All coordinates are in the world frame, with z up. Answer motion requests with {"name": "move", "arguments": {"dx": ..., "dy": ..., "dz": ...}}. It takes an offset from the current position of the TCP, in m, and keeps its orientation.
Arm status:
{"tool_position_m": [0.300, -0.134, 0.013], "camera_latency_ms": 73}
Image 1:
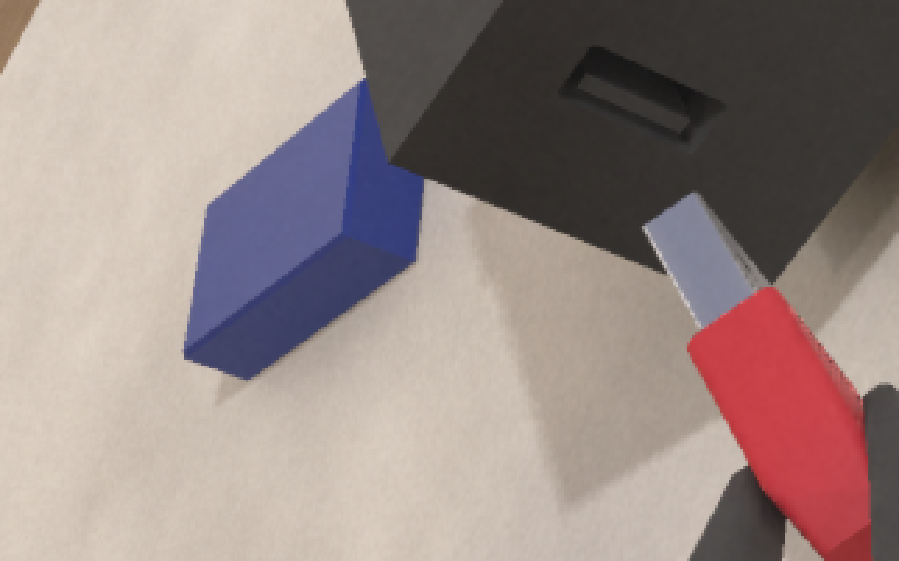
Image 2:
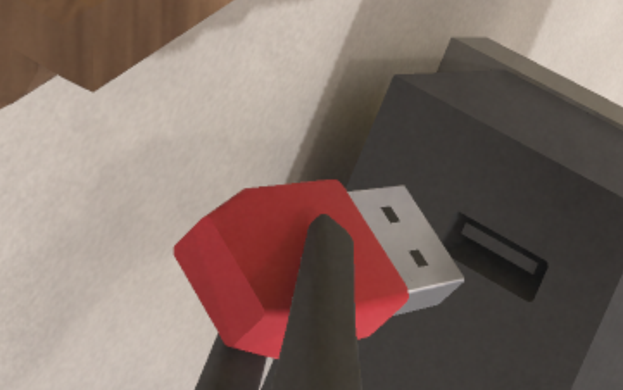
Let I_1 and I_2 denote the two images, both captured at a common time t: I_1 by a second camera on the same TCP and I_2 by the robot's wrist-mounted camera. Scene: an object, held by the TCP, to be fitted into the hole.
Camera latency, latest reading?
73 ms
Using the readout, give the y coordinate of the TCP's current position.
-0.134
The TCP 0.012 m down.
{"name": "move", "arguments": {"dx": 0.000, "dy": 0.000, "dz": -0.012}}
